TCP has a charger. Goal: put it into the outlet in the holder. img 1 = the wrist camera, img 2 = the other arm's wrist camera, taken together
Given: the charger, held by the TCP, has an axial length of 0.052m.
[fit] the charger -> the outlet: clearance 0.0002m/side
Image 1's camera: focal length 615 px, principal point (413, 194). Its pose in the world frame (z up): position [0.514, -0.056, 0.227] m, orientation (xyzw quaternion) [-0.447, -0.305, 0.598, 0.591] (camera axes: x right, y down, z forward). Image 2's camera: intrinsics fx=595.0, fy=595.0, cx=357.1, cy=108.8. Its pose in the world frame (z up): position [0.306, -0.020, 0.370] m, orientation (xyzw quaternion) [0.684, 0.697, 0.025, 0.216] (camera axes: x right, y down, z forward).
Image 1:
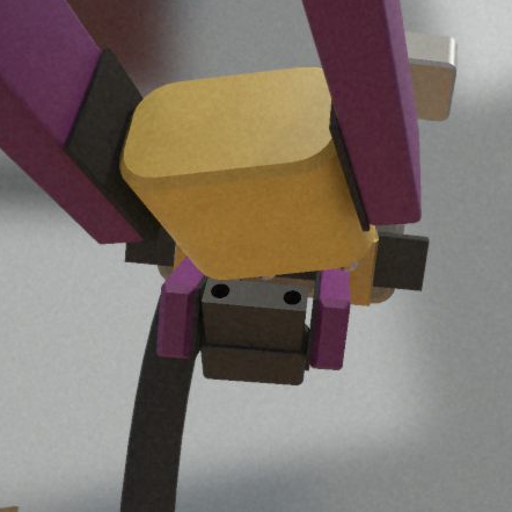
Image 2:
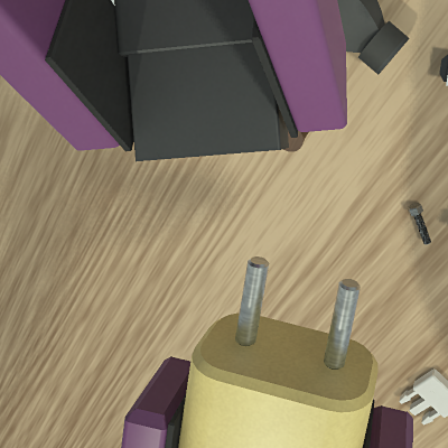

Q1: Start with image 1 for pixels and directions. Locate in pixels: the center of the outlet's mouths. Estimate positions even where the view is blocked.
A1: (256, 294)

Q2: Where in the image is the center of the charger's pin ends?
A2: (308, 268)

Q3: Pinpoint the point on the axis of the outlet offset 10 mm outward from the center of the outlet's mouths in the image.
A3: (256, 270)

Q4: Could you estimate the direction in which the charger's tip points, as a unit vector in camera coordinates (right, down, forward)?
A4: [0.10, 0.57, 0.82]

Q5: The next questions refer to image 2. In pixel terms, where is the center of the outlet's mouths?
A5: (214, 154)

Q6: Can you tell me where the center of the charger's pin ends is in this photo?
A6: (304, 271)

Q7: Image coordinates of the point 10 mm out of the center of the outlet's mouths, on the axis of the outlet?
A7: (218, 208)

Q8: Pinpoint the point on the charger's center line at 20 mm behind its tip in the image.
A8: (287, 359)

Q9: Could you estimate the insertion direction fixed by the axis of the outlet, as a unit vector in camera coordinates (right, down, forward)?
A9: [-0.08, -1.00, 0.02]

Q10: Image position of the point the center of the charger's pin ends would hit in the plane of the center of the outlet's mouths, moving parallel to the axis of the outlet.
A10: (293, 146)

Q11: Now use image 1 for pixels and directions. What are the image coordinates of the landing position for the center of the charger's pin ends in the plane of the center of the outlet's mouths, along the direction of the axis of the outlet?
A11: (302, 329)

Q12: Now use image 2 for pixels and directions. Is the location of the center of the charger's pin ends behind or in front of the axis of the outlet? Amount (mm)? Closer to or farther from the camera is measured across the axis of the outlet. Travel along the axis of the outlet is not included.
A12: behind, 6.1 mm

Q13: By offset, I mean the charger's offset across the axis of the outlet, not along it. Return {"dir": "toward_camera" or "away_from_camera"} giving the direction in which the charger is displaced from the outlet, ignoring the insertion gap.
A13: {"dir": "away_from_camera"}

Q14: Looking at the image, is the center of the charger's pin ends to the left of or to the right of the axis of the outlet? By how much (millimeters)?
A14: right, 15.3 mm

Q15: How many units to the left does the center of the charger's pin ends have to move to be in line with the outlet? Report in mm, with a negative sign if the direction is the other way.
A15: +15.3

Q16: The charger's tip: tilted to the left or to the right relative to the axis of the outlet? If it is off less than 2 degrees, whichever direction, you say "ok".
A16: right

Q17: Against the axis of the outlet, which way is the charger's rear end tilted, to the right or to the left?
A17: left

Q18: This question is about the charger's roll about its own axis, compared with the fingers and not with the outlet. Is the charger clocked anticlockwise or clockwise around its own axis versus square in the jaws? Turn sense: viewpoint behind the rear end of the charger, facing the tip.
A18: anticlockwise

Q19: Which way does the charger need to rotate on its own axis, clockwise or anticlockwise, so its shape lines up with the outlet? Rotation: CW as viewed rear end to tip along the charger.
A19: clockwise

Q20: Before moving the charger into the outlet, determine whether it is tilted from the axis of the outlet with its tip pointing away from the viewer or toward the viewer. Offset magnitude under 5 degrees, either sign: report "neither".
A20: toward

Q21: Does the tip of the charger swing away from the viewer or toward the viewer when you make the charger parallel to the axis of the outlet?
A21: away
